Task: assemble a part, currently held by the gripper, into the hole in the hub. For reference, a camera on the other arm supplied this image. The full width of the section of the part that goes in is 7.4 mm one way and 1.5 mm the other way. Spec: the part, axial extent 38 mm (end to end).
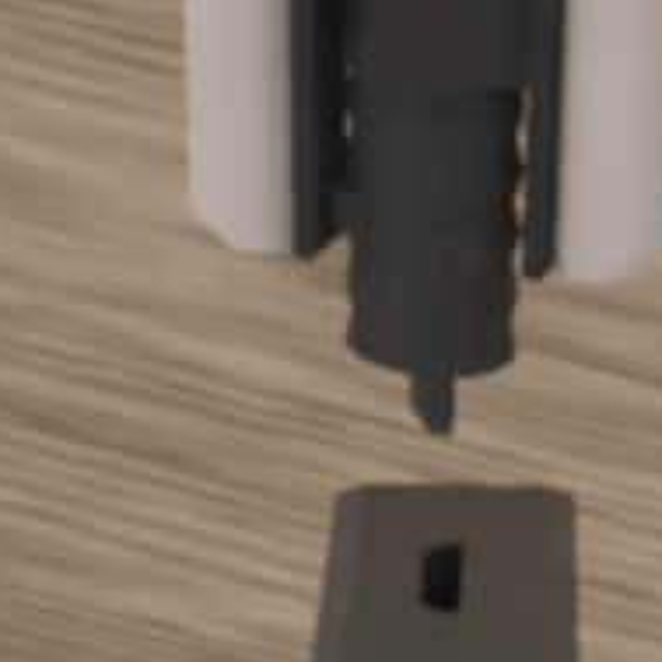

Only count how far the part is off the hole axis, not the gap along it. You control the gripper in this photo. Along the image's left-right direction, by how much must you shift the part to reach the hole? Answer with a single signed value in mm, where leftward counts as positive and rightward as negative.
-1 mm

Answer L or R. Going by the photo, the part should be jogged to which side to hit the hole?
R

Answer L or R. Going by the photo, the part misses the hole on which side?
L

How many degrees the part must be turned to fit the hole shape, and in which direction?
16° clockwise

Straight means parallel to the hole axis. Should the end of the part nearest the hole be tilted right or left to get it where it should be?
right

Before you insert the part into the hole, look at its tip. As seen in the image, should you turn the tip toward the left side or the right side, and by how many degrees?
The right side, 2 degrees

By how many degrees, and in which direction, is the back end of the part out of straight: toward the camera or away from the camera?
11°, away from the camera

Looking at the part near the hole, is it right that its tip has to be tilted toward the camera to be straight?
No

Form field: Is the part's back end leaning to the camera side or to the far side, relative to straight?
The back end leans 11° to the far side.
